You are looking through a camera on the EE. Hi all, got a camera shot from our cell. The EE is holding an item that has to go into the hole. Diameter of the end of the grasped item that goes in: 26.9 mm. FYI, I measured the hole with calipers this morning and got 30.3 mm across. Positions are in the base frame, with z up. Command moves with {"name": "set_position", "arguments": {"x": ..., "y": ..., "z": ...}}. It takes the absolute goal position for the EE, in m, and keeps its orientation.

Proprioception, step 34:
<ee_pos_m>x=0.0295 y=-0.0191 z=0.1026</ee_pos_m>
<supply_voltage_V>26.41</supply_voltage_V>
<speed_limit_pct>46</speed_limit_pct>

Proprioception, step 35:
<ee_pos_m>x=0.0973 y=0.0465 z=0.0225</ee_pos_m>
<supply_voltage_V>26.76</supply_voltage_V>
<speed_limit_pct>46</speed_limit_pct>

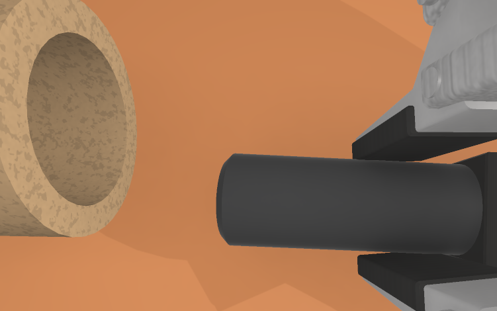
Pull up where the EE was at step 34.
x=0.0295 y=-0.0191 z=0.1026

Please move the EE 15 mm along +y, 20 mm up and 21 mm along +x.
{"name": "set_position", "arguments": {"x": 0.1183, "y": 0.0615, "z": 0.0425}}
